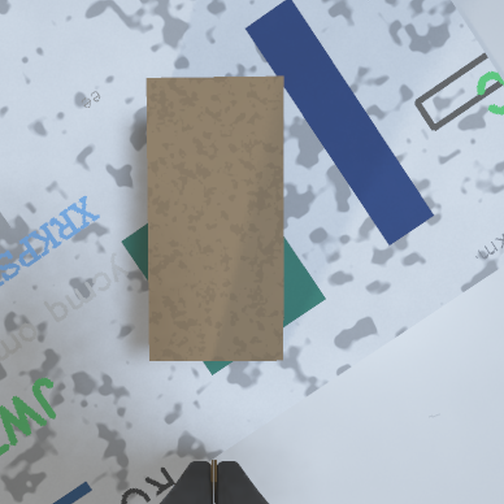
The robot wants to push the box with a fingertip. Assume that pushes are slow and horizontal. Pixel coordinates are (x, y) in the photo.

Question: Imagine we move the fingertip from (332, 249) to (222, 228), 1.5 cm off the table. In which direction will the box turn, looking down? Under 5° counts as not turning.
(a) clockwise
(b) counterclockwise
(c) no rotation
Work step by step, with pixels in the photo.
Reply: In the photo, it goes mostly left.
The center of mass is at (215, 227).
The push's line passes through the center of mass.
Pushing left, through the center of mass, slides it with almost no turn.
Answer: c
